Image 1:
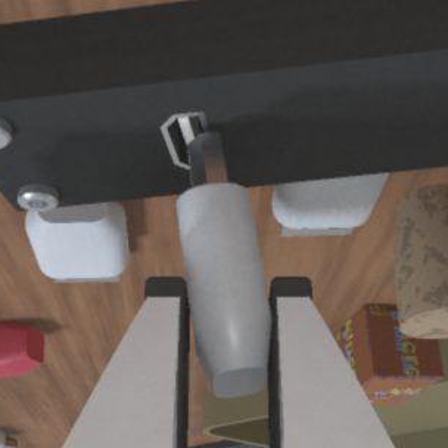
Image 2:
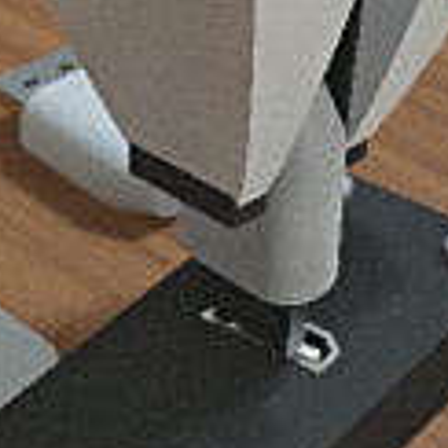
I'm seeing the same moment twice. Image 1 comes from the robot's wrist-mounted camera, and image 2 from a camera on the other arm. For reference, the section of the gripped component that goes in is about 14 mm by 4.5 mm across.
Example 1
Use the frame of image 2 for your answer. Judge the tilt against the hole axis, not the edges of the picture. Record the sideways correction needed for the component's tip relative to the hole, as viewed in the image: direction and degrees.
Left, 2°
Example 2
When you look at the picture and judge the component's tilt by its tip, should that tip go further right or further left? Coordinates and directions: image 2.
The tip should go further left.
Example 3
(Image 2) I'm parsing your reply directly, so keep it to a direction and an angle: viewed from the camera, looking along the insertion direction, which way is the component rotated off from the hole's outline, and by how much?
clockwise 7°
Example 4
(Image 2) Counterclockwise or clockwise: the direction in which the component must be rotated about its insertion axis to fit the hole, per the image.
counterclockwise
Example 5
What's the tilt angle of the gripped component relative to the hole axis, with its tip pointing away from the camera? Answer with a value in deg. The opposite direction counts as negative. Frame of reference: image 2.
6
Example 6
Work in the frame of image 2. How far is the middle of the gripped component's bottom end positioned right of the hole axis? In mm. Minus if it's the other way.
-2
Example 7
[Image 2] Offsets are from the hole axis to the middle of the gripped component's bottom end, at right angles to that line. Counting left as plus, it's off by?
2 mm
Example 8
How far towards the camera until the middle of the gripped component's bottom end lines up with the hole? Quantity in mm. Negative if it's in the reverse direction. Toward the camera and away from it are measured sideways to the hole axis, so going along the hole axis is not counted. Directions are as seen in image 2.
-1
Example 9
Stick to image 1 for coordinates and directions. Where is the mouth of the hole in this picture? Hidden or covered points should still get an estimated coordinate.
(189, 143)
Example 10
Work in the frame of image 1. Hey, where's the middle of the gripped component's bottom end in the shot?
(204, 158)
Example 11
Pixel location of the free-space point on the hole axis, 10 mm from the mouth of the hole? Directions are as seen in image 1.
(192, 206)
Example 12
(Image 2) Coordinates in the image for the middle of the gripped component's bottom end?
(254, 319)
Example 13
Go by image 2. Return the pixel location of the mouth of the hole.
(275, 330)
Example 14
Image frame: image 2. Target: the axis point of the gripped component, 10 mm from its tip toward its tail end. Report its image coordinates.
(256, 249)
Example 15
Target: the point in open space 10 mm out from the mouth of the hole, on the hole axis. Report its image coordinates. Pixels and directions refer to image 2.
(282, 256)
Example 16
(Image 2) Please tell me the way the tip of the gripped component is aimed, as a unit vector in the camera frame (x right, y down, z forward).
[0.02, 0.62, 0.78]
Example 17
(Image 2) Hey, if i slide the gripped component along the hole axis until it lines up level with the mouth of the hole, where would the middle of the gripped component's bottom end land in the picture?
(253, 331)
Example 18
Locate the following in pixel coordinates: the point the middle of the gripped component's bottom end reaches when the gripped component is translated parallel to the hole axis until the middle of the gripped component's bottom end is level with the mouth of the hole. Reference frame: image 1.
(203, 148)
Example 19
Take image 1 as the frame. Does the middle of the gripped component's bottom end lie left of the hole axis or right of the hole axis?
Right
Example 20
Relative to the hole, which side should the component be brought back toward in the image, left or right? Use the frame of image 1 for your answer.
Left
